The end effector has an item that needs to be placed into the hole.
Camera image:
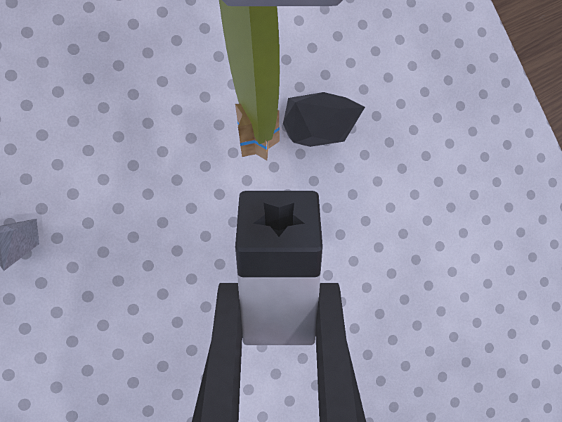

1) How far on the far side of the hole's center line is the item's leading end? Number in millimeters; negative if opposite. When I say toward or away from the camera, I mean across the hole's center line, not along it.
8.1
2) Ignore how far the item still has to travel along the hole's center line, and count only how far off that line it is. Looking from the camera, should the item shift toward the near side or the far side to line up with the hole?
Near side
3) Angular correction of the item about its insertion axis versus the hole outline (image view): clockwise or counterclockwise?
clockwise
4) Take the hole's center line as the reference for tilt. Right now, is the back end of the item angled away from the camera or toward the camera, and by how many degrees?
Toward the camera, 21 degrees
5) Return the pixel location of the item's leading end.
[258, 144]
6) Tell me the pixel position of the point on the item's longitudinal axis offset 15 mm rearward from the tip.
[252, 79]
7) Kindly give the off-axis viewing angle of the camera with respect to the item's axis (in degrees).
32
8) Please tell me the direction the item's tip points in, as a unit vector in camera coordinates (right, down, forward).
[0.01, 0.44, 0.90]
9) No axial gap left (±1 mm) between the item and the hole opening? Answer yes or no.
No
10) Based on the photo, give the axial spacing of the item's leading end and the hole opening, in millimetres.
7.2
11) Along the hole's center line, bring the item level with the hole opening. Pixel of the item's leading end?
[259, 181]
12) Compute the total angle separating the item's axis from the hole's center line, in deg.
21
